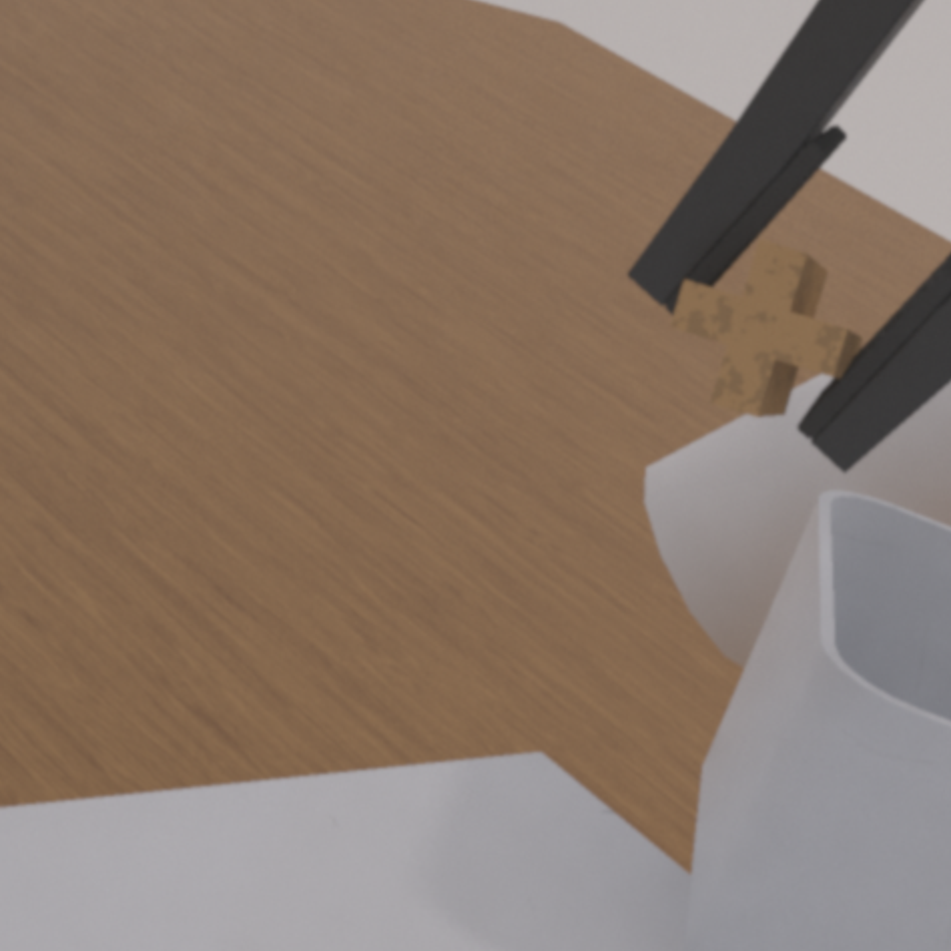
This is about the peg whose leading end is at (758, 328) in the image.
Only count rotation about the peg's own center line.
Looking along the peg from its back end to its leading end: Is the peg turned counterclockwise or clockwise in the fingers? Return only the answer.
clockwise
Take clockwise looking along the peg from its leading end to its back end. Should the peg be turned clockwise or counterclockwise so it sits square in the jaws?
clockwise
